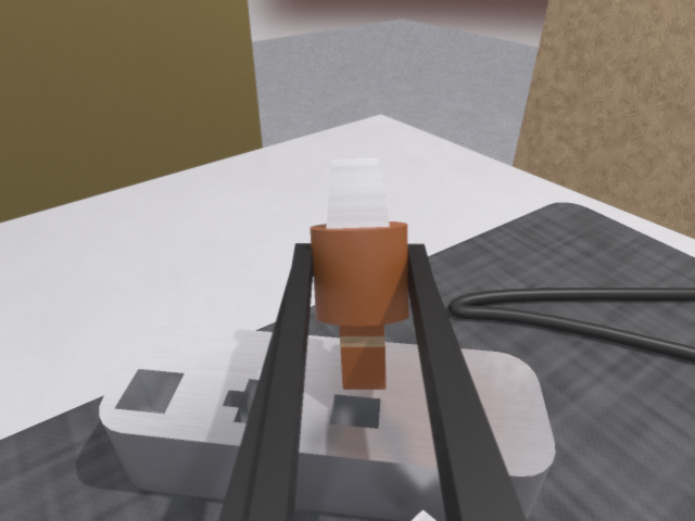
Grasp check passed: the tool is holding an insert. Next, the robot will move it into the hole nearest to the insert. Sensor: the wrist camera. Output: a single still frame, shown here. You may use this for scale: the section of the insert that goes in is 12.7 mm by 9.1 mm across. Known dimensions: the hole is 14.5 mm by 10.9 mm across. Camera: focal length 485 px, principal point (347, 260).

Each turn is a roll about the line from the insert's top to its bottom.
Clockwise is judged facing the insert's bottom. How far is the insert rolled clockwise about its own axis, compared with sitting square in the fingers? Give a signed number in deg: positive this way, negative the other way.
-5
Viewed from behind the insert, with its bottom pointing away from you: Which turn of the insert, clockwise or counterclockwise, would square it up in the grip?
counterclockwise
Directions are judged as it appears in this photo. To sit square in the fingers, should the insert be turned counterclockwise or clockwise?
counterclockwise
